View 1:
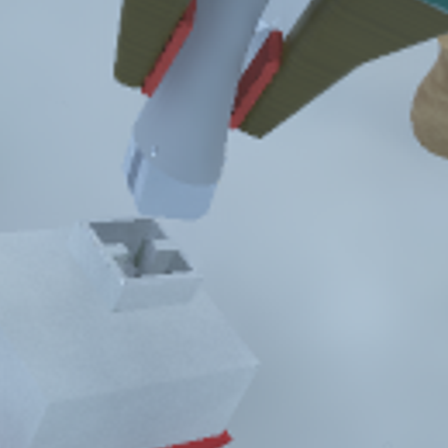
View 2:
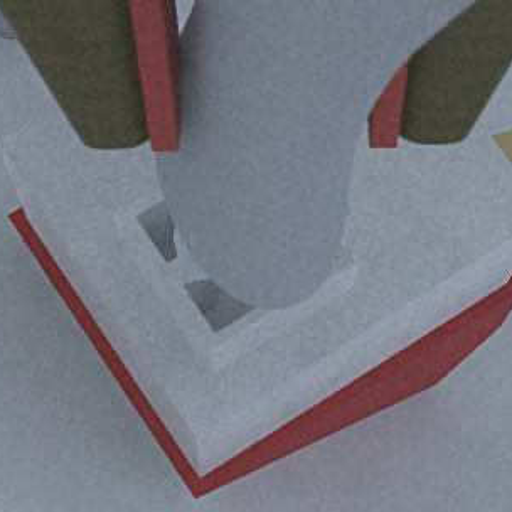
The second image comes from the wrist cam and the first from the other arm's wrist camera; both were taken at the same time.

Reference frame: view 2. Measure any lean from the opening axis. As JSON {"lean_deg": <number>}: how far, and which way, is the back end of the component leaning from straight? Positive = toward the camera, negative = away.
{"lean_deg": 5}
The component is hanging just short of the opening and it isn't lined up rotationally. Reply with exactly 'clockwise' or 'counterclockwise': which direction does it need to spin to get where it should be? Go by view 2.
counterclockwise
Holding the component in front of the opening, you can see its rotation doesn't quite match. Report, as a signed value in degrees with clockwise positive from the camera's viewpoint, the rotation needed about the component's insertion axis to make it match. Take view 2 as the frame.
-20 degrees
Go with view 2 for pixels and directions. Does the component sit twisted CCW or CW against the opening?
It sits twisted 20° CW.
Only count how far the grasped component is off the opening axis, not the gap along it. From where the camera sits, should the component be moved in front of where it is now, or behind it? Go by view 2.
behind
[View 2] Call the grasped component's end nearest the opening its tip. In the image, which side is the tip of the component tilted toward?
Left
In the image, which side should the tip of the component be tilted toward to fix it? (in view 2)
Right
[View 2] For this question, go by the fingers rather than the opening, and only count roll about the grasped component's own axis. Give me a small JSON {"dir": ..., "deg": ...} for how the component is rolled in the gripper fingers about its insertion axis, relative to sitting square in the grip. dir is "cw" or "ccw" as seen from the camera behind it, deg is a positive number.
{"dir": "ccw", "deg": 13}
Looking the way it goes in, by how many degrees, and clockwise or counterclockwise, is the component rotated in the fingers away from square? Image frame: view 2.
It's rotated 13° counterclockwise away from square.
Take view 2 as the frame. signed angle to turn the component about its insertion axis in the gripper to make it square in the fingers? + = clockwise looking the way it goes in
+13°
